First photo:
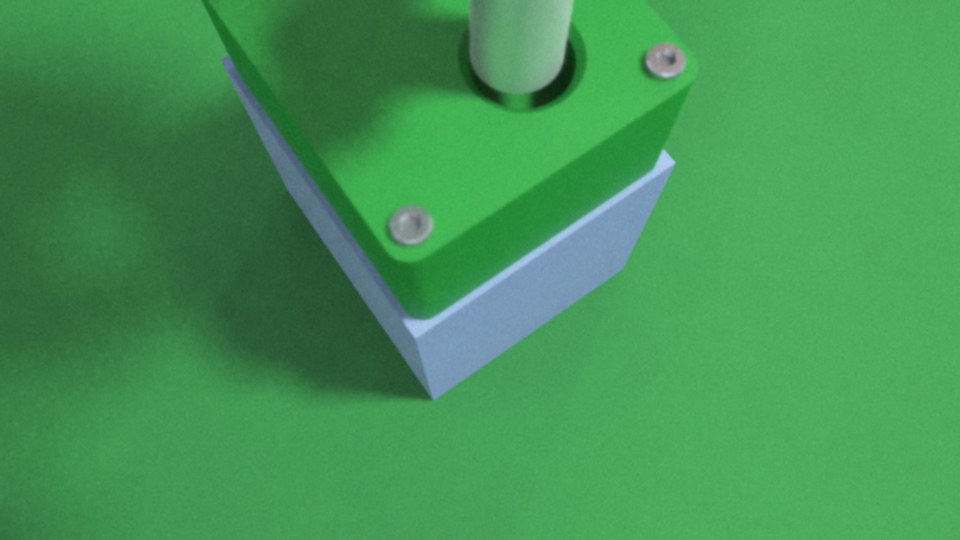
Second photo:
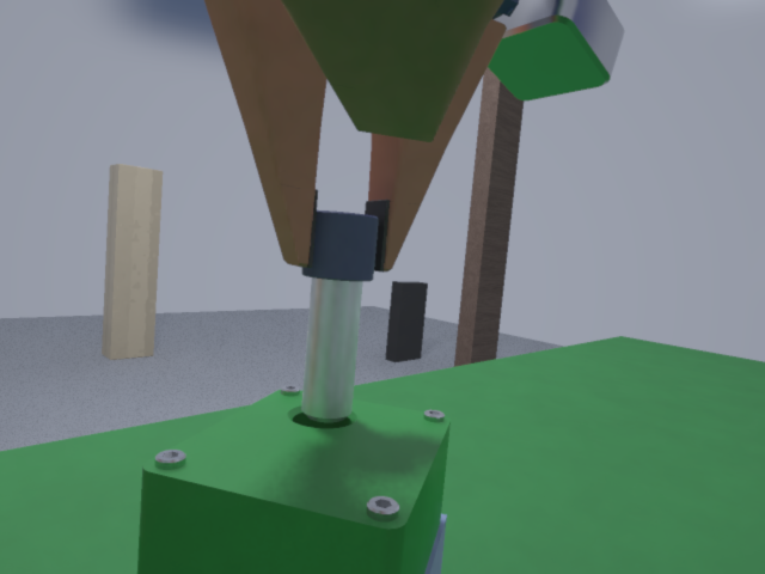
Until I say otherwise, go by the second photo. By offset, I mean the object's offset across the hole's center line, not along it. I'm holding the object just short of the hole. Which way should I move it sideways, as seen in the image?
Left.

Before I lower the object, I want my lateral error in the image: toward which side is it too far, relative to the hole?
The right.

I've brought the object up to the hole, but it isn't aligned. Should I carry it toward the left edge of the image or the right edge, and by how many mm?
The left edge, 1.2 mm
